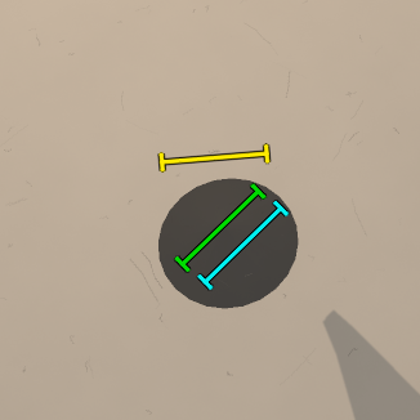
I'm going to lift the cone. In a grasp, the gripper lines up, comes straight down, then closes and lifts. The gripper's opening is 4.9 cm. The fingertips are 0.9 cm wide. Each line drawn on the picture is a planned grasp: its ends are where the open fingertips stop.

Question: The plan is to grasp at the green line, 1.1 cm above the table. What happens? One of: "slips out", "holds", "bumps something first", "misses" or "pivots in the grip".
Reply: slips out
